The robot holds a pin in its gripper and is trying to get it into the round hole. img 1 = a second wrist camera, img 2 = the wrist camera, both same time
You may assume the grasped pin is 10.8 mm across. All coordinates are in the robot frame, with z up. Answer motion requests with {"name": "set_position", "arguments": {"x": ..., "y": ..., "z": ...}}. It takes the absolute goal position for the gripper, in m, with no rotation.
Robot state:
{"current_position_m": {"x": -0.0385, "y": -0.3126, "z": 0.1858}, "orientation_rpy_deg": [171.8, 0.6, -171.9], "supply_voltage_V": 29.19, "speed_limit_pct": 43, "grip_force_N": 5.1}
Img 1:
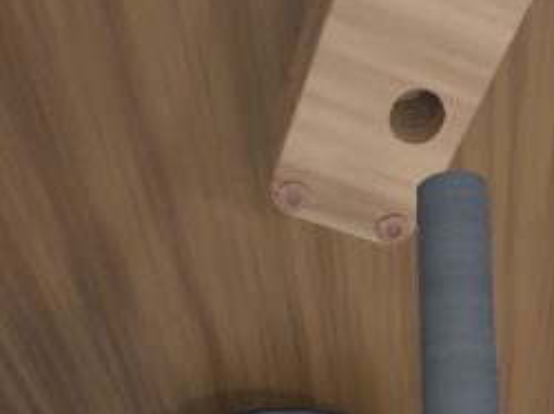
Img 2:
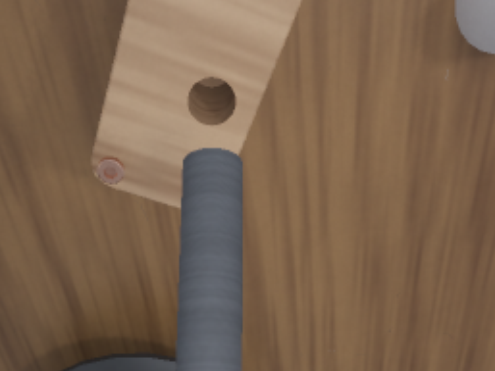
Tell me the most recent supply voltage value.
29.19 V

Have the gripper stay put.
{"name": "set_position", "arguments": {"x": -0.0385, "y": -0.3126, "z": 0.1858}}
